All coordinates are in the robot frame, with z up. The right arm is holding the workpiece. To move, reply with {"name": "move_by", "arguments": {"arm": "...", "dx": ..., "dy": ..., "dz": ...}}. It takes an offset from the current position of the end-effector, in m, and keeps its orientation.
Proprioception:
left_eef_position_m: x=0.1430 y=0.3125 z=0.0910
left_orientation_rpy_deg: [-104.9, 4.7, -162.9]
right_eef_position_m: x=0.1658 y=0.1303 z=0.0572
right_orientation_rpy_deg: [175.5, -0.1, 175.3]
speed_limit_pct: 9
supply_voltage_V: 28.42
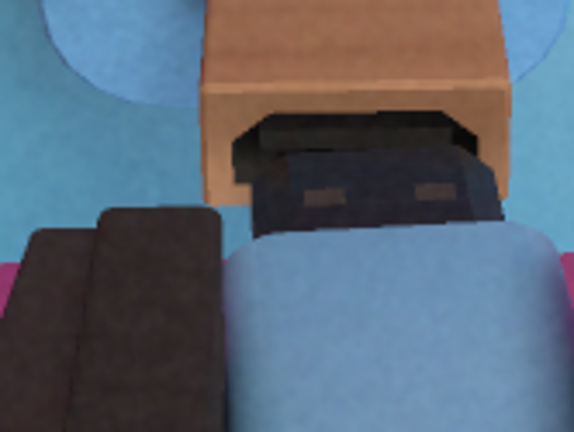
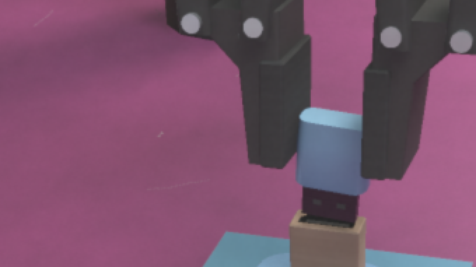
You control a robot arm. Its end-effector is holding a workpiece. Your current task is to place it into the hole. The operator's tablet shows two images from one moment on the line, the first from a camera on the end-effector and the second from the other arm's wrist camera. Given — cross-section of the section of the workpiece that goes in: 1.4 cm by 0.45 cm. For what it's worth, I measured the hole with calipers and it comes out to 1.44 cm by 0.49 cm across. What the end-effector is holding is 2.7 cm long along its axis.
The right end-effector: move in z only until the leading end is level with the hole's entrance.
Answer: {"name": "move_by", "arguments": {"arm": "right", "dx": 0.0000, "dy": 0.0000, "dz": -0.0023}}
